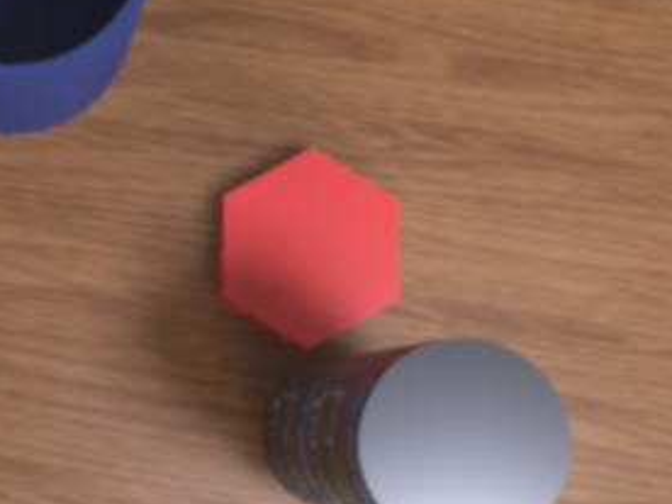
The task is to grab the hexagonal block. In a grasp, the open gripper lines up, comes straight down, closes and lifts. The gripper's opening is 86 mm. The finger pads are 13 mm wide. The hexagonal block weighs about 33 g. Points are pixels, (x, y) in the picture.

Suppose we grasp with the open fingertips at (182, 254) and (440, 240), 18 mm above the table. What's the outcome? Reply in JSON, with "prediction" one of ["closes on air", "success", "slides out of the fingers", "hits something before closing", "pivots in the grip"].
{"prediction": "closes on air"}
